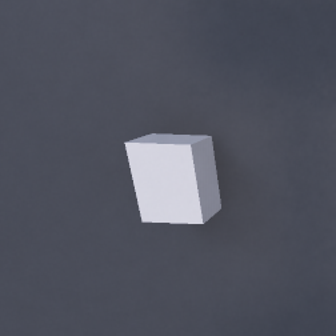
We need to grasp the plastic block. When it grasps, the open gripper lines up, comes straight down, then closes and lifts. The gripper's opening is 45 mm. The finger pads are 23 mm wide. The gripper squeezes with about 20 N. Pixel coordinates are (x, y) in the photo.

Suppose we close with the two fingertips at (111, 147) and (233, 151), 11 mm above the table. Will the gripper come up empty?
No.
